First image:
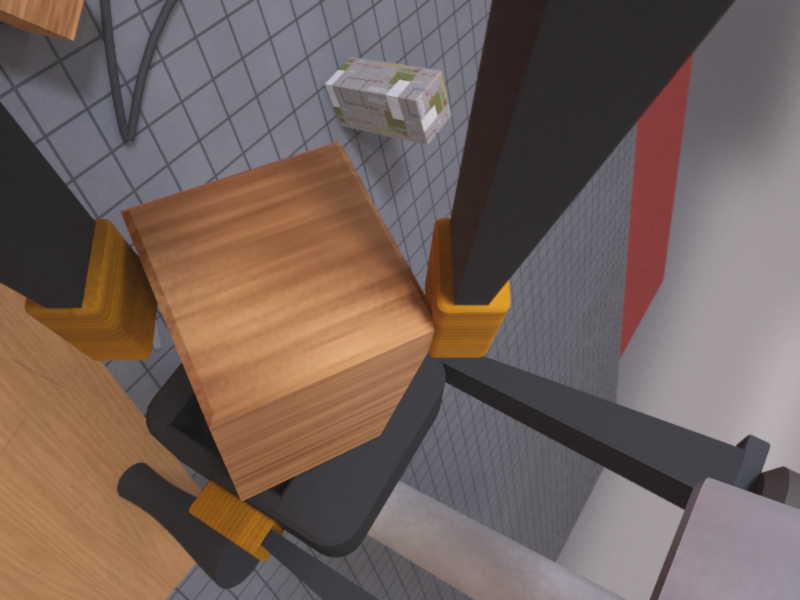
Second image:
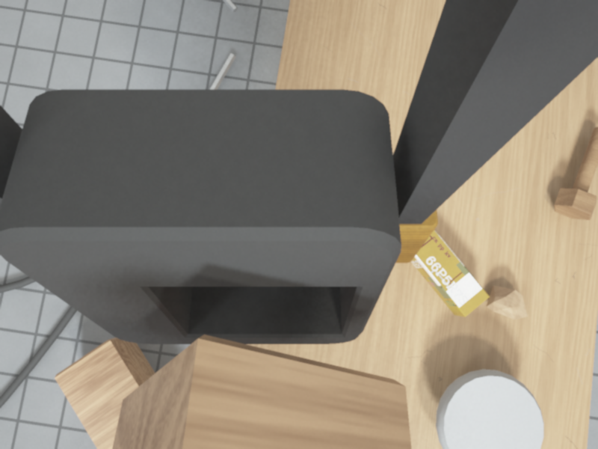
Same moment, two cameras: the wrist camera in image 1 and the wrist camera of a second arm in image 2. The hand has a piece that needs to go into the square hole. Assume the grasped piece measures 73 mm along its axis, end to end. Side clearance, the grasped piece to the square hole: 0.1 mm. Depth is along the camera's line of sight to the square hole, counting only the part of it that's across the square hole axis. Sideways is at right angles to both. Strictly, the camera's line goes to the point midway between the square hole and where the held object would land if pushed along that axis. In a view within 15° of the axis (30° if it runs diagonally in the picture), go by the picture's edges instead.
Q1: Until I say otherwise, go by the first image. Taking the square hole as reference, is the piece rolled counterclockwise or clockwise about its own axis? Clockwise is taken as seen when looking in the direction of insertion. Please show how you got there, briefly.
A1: Across its leading end, its midline runs from (218, 430) to (344, 375)
Matched to the square hole, that would run from (241, 459) to (320, 349)
So it's rolled about 32° clockwise
Final answer: Clockwise
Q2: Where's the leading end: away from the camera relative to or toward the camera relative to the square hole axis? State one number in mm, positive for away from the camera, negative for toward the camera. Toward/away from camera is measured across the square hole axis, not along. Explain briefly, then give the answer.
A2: The first image: leading end at (283, 402), square hole at (264, 401)
The second image: leading end at (256, 386), square hole at (259, 316)
Let g be the gap along the axis, d the offset away from the first image's camera, and s the offset to the right in the first image
s ≈ 4.0 mm
In the first image it looks -2.2 mm out along the axis: 0.37 g + 0.93 d - 0.03 s = -2.2
In the second image it looks 11.4 mm out along the axis: 0.97 g + 0.24 d - 0.12 s = 11.4
Solving: g = 14.2 mm, d = -7.9 mm
Final answer: -7.9
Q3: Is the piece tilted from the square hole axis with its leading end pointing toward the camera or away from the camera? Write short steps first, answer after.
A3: If it were straight, the piece would be seen about 21° from end-on
It's seen about 15° from end-on
Its rear end leans 21 - 15 = 6° toward the camera, so its leading end points away from the camera
Final answer: Away
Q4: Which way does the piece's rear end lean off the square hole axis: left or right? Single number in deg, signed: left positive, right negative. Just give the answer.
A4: -6
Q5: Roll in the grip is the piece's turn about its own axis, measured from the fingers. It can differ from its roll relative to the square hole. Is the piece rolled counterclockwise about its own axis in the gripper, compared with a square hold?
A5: Yes
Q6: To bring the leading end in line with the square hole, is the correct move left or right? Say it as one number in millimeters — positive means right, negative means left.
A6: -4.0
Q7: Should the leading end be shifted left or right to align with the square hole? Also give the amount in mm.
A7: Left, 4.0 mm
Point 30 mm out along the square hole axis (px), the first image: (242, 356)
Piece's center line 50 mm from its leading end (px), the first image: (282, 324)
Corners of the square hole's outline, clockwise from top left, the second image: (145, 288), (358, 288), (341, 337), (187, 337)
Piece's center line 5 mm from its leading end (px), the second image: (254, 417)
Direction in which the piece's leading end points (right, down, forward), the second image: [0.02, -0.83, 0.56]
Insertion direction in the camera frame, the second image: [0.00, -0.90, 0.43]
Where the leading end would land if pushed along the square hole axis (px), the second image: (259, 303)
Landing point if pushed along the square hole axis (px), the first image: (290, 420)
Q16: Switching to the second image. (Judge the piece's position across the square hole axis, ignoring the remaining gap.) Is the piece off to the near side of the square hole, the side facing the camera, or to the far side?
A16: near
